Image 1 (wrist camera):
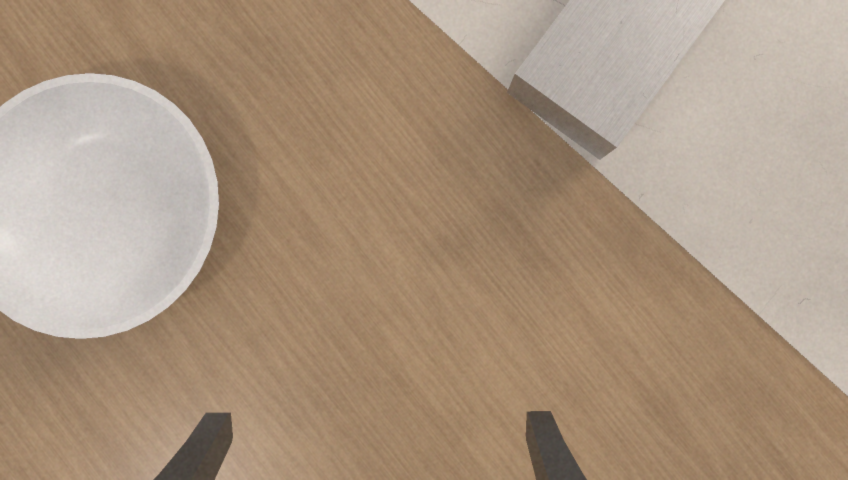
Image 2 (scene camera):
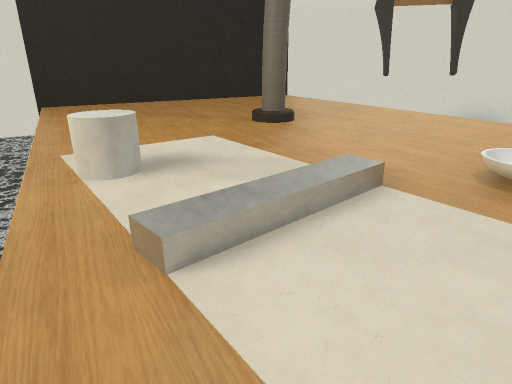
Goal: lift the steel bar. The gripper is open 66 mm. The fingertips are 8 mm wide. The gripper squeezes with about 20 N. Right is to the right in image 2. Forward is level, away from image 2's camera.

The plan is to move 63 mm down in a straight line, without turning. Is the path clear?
Yes
